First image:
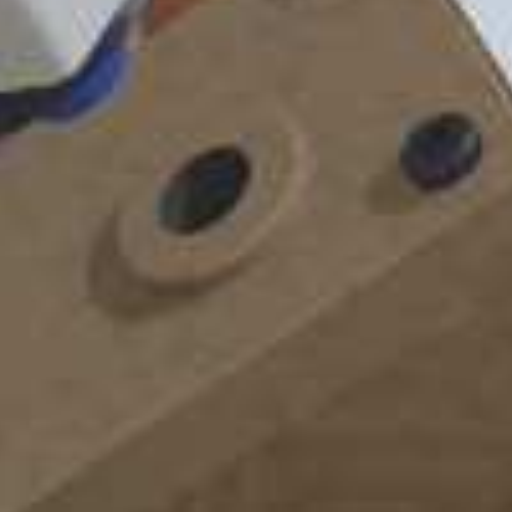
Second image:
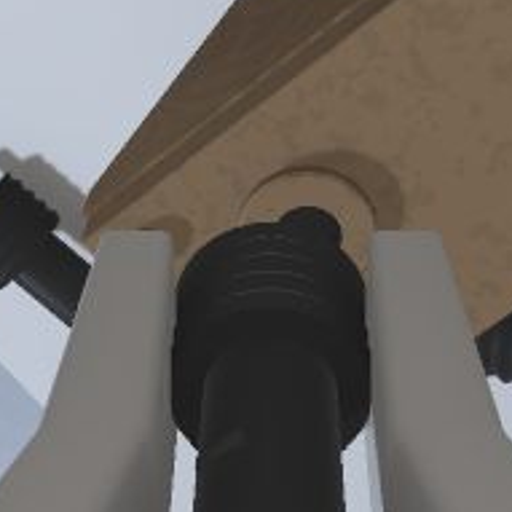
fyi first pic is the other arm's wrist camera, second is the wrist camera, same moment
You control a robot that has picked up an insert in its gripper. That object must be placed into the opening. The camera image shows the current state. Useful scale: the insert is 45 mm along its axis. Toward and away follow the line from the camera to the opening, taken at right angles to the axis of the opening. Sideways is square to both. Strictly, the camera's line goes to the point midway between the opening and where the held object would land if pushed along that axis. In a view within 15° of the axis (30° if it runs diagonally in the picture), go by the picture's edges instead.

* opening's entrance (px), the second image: [307, 237]
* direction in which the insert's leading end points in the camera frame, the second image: [0.01, -0.32, 0.95]
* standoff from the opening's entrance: 17.8 mm
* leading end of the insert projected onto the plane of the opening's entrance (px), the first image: [226, 239]
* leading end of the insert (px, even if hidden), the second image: [271, 281]
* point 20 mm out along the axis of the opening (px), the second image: [312, 333]
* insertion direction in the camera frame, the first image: [0.56, 0.50, 0.66]
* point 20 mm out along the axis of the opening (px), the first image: [39, 7]
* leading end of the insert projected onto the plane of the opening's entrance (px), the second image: [271, 201]
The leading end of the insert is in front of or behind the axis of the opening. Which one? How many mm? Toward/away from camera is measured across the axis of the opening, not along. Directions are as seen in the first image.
6.1 mm in front
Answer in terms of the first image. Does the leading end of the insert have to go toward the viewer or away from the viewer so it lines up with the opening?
away
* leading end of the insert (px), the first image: [79, 78]
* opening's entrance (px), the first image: [204, 190]
